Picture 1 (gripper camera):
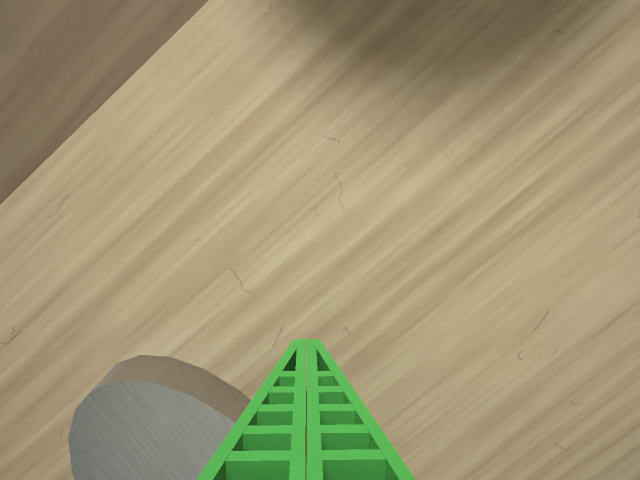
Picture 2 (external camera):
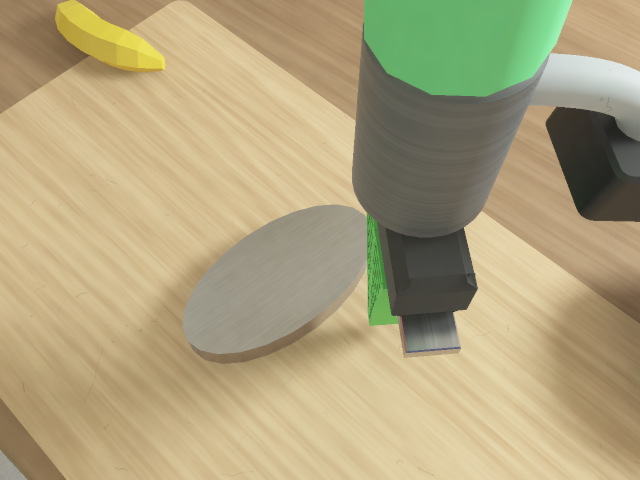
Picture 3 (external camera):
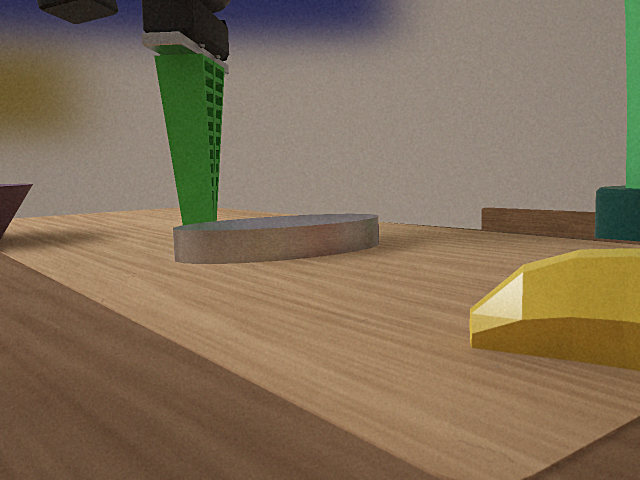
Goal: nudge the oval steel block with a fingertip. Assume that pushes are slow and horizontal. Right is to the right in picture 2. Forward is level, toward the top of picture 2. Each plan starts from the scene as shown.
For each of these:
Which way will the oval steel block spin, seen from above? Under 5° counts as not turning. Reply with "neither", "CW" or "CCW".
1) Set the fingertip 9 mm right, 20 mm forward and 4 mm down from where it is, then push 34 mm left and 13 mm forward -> CCW
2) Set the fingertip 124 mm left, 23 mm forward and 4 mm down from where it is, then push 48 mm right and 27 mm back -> CCW
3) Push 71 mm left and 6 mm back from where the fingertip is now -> CW
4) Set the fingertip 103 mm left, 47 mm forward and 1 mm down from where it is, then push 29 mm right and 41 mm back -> CCW
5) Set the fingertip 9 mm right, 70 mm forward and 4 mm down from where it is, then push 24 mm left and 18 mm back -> neither
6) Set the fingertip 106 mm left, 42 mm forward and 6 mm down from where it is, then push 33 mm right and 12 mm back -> neither
